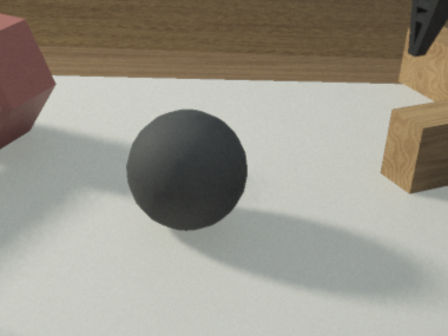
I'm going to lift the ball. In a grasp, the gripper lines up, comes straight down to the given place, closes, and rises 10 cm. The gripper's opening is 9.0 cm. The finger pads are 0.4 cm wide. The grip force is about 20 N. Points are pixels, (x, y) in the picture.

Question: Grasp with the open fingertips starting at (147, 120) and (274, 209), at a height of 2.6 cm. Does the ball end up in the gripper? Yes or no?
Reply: Yes
